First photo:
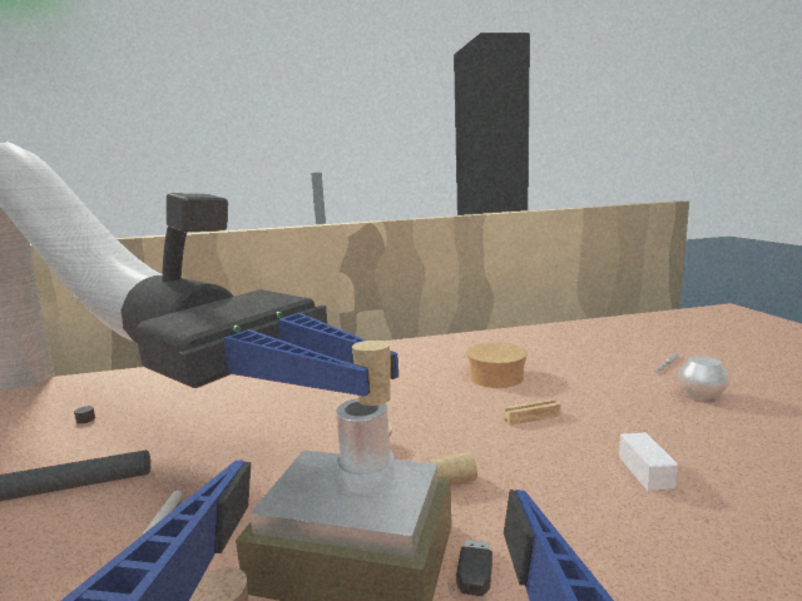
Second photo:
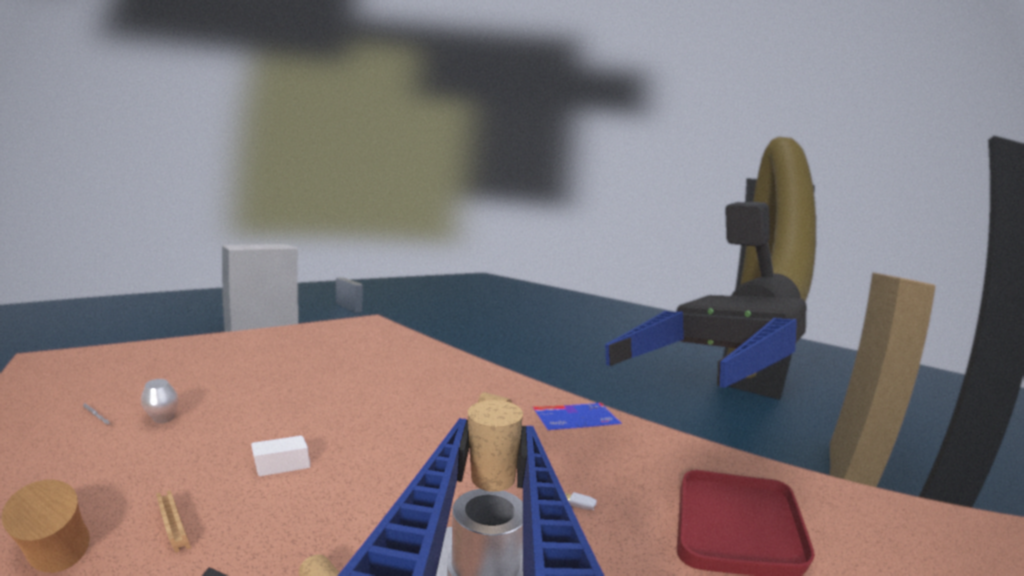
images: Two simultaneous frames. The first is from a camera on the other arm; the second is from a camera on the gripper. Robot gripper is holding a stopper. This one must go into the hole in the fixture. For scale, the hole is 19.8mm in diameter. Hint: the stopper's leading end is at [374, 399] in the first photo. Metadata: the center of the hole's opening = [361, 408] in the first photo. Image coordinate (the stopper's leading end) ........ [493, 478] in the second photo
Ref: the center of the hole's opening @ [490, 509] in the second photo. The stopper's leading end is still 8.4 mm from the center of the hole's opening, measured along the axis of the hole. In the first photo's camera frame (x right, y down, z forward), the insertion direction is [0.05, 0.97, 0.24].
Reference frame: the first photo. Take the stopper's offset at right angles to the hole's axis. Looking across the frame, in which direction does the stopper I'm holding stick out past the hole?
To the right.

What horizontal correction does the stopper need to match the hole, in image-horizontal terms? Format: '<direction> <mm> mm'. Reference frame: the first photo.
left 7.6 mm

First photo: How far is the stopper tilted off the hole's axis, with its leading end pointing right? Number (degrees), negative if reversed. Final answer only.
0

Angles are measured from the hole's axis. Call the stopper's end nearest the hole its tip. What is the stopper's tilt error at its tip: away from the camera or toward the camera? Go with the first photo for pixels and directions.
The tip is off by 3° toward the camera.

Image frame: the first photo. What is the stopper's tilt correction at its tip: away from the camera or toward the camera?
The tip needs 3° away from the camera.

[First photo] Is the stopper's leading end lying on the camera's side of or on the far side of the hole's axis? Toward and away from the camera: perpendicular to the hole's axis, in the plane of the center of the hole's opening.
camera's side

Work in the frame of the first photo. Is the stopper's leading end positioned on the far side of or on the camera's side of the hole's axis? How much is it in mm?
7.4 mm to the camera's side

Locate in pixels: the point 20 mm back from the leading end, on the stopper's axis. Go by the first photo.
[372, 364]

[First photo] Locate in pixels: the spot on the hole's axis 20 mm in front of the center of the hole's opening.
[359, 375]

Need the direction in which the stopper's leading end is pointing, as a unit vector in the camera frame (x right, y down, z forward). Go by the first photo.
[0.05, 0.98, 0.19]

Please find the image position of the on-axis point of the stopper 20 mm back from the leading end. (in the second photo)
[494, 437]

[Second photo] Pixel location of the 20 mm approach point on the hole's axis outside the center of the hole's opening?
[493, 469]

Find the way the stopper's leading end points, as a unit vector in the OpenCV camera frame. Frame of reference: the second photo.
[-0.04, 0.98, 0.19]

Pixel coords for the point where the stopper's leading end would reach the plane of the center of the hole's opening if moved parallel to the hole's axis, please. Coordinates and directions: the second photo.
[492, 493]

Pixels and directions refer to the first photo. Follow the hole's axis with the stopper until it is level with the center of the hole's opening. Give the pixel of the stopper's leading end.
[375, 413]

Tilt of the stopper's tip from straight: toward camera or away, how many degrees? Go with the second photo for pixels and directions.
Away, 2°

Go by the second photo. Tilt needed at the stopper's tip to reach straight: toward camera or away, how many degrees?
Toward, 2°
